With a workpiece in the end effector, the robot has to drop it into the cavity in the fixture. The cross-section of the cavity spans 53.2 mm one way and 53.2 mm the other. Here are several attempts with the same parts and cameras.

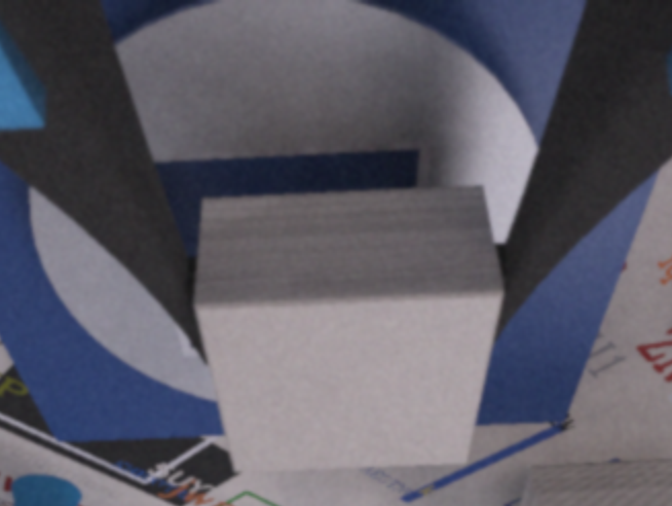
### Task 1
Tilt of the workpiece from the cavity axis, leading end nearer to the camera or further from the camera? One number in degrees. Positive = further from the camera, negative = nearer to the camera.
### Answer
0
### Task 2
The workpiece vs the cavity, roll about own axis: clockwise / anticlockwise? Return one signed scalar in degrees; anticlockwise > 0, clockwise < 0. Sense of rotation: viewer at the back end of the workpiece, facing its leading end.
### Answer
0
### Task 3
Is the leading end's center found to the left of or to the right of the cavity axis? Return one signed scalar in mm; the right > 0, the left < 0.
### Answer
11.4
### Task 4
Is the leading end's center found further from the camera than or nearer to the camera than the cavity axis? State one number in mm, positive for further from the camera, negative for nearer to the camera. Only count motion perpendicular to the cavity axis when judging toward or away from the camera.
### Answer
-1.1
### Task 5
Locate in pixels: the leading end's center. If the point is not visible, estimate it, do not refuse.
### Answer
(343, 292)

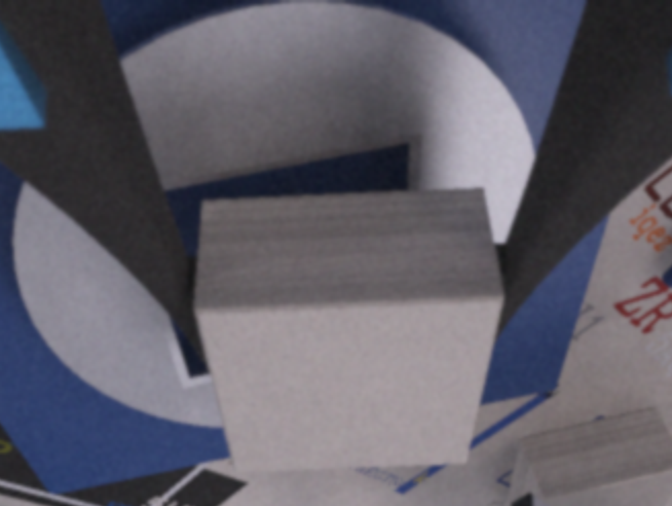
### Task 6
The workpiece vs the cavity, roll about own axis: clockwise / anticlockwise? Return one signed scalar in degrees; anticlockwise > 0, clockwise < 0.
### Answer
-2
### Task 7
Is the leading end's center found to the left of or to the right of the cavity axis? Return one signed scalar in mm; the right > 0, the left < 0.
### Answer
11.0
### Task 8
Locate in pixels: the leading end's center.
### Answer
(343, 292)

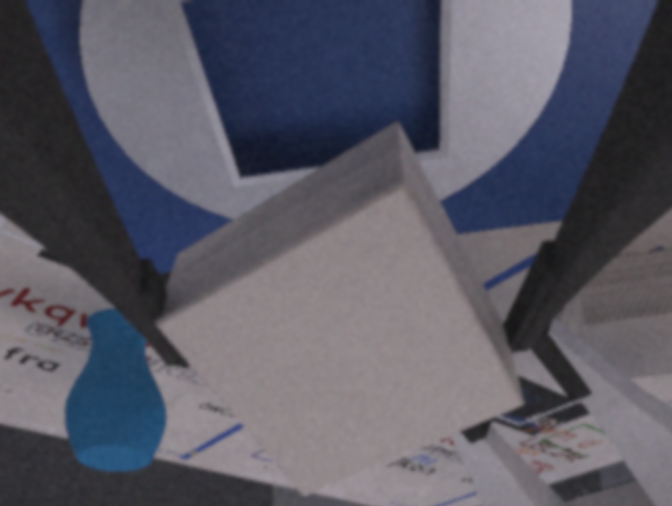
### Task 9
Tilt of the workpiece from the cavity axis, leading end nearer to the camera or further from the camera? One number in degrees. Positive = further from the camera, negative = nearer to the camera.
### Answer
28
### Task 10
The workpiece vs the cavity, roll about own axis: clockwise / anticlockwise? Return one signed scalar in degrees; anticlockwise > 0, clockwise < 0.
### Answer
23
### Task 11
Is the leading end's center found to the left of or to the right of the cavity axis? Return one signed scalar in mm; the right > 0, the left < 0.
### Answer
1.7
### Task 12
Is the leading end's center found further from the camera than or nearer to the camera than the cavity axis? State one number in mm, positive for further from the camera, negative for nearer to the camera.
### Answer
3.3
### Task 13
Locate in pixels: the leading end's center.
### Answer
(346, 291)

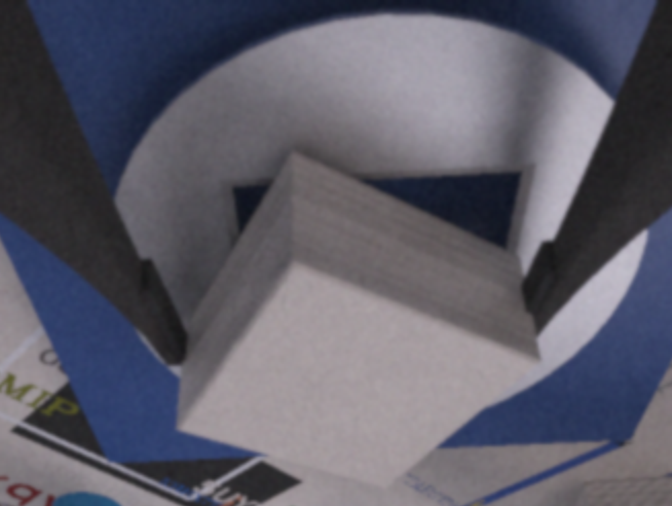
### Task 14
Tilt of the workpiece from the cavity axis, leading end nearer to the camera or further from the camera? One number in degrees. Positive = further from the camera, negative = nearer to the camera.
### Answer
-1
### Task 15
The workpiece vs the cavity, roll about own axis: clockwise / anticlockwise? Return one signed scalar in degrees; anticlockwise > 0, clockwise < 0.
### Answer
-31
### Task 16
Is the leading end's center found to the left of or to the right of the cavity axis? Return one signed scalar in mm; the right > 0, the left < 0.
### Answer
-6.3
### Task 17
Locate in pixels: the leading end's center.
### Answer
(343, 292)

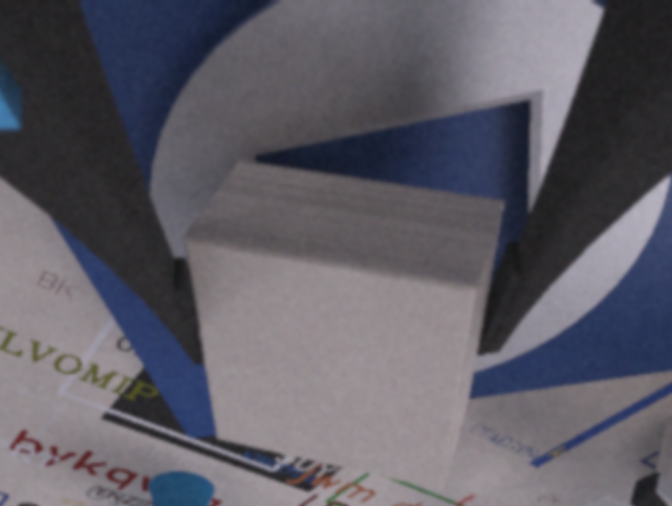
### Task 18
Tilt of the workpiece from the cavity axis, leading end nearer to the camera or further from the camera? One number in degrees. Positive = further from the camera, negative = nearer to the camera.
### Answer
11
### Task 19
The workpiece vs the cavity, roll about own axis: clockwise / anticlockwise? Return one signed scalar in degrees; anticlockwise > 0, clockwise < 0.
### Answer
-10
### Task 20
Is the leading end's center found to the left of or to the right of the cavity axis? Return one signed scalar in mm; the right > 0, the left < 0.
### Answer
-9.6
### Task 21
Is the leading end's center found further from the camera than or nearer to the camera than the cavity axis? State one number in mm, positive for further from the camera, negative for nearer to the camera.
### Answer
1.4
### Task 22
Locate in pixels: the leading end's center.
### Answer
(364, 291)

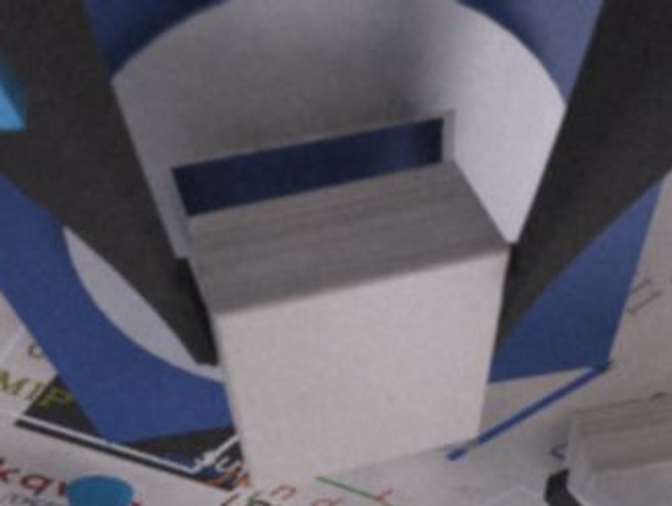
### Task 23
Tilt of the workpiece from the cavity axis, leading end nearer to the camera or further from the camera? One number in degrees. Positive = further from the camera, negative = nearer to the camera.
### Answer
5
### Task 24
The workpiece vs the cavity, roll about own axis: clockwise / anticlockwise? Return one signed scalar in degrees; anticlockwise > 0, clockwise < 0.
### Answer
-5
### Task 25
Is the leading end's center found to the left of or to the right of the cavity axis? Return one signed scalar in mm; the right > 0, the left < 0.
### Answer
-0.1
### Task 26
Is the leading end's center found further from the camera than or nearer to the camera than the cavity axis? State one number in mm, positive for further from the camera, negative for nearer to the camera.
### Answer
0.1
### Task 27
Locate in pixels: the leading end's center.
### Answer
(328, 293)
